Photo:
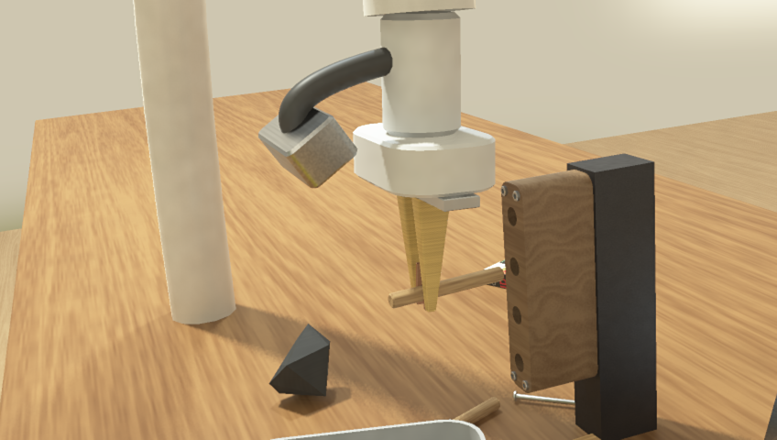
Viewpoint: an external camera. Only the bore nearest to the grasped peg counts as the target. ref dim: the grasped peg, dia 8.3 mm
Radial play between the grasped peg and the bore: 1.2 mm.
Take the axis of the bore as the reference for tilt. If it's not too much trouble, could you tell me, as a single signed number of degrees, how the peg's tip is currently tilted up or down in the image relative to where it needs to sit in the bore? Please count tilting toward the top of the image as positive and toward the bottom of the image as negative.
+2°
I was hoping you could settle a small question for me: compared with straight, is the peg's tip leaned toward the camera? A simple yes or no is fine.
No
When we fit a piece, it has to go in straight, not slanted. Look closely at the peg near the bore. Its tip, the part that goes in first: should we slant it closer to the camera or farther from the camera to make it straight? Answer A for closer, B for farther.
A
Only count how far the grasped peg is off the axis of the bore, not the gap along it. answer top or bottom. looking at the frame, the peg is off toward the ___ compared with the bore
bottom
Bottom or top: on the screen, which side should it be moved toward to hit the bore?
top
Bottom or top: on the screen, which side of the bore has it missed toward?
bottom
